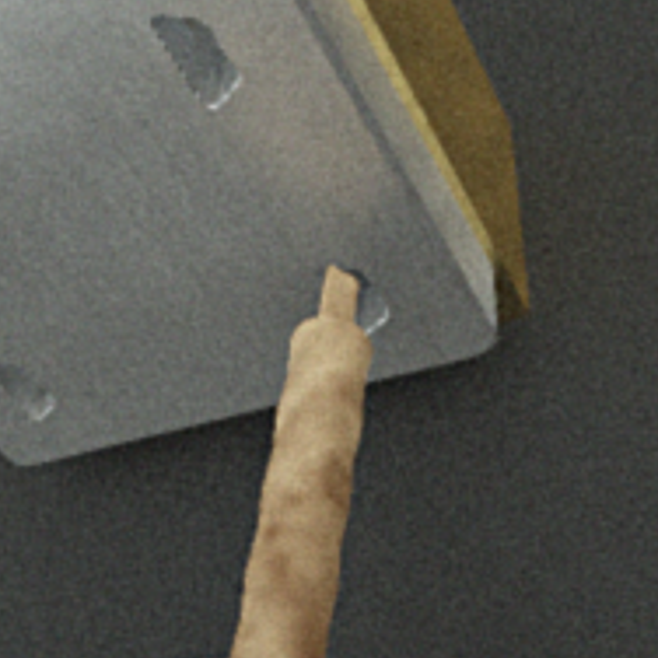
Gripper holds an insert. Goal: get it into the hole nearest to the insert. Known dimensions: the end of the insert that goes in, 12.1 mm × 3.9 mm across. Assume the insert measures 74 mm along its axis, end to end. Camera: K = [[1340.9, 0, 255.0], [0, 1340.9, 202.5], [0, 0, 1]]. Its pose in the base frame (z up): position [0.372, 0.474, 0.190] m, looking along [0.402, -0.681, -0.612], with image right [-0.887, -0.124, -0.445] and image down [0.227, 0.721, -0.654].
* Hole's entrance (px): [356, 298]
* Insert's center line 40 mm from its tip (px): [287, 609]
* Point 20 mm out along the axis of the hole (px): [354, 427]
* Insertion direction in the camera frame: [0.06, -0.70, 0.71]
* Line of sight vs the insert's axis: 54.0°
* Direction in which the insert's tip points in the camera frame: [0.18, -0.75, 0.63]
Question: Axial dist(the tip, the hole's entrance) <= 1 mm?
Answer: No
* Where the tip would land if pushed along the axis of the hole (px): [341, 261]
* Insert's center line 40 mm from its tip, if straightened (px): [332, 598]
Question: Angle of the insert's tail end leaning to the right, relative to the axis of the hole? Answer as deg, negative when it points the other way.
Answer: -6.7
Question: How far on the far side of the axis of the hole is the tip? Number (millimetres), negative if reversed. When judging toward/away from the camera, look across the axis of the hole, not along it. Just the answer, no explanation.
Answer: -7
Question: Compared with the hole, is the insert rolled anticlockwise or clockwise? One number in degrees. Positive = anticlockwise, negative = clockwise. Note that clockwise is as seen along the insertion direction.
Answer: -28.9
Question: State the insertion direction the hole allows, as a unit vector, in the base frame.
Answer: [0.07, -1.00, 0.00]
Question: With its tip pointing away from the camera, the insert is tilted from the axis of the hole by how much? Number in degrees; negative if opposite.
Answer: -4.9
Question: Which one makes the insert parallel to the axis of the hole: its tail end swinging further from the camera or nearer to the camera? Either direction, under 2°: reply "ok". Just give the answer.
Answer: Nearer
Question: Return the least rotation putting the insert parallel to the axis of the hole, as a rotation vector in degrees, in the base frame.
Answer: [2, 0, 8]
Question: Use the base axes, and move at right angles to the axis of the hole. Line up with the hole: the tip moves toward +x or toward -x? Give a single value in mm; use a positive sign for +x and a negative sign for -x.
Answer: +1
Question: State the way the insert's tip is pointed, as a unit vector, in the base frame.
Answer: [-0.07, -1.00, 0.03]
